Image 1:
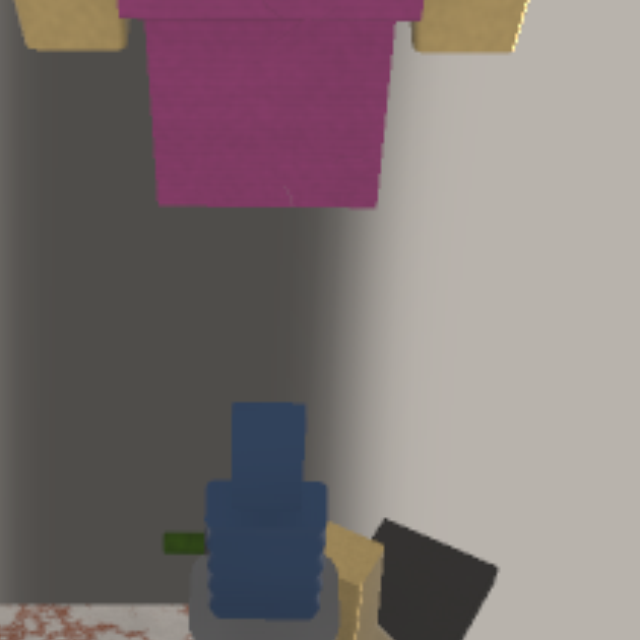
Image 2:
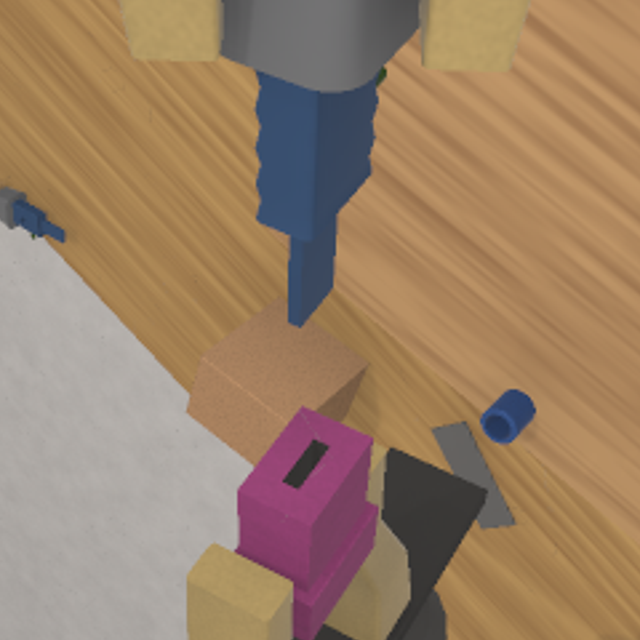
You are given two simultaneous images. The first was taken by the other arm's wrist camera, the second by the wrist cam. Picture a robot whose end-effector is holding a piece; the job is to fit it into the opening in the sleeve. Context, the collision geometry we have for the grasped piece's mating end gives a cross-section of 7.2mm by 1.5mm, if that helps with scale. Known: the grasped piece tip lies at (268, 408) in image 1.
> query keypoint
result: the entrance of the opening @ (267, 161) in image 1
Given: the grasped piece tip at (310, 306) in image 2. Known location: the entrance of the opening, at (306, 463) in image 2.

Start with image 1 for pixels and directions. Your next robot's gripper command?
It's lined up and straight, so slide it straight in.
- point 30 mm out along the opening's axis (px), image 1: (263, 422)
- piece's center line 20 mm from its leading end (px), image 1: (265, 534)
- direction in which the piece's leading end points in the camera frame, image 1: [0.00, -0.56, -0.83]
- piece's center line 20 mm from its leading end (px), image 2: (317, 148)
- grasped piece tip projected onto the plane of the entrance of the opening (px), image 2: (304, 466)
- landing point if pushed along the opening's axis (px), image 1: (273, 161)
